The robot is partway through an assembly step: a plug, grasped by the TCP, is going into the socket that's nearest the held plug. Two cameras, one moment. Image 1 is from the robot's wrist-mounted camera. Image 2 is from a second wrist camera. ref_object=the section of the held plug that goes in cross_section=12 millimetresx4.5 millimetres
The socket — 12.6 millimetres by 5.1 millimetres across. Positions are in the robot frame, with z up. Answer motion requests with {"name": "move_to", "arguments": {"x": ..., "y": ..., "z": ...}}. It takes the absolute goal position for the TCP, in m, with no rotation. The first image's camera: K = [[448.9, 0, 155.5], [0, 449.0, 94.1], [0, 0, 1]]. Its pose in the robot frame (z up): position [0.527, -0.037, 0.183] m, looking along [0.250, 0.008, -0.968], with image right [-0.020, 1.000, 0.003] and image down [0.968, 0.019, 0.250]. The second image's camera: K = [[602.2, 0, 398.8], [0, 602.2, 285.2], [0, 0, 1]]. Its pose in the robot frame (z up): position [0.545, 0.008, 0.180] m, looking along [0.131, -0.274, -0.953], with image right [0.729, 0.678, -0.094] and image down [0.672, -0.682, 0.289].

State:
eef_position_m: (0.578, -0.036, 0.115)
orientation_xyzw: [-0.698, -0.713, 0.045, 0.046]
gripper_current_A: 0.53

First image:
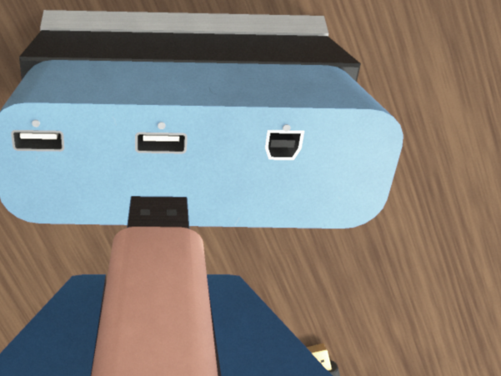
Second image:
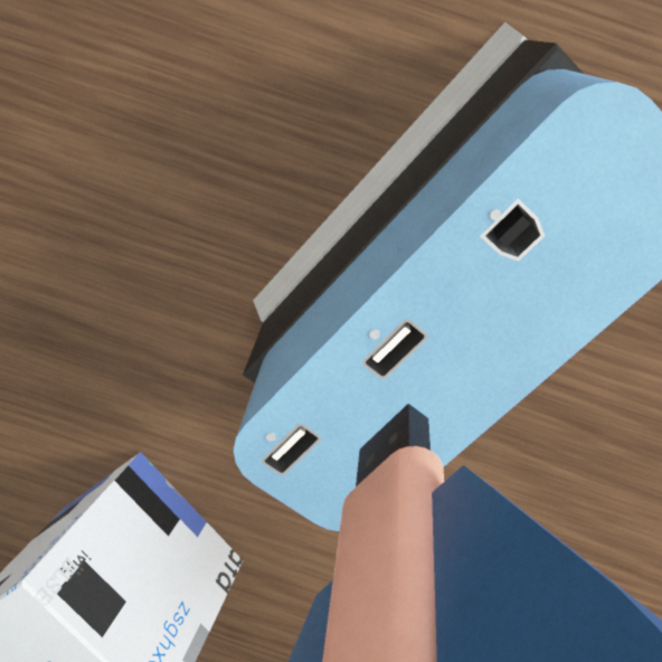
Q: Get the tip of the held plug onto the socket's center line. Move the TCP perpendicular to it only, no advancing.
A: {"name": "move_to", "arguments": {"x": 0.578, "y": -0.035, "z": 0.115}}
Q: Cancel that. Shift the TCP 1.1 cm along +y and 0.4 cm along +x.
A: {"name": "move_to", "arguments": {"x": 0.582, "y": -0.025, "z": 0.115}}
